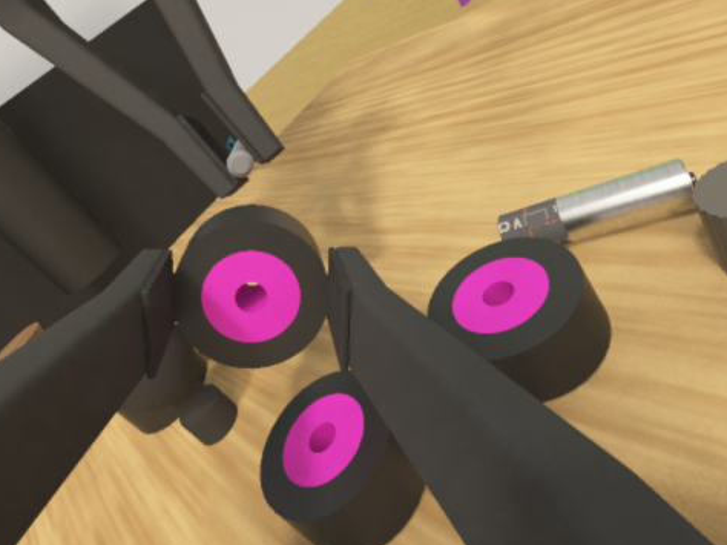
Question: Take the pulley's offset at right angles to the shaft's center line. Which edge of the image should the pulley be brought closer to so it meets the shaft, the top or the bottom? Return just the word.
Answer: top
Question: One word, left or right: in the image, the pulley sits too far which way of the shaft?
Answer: right
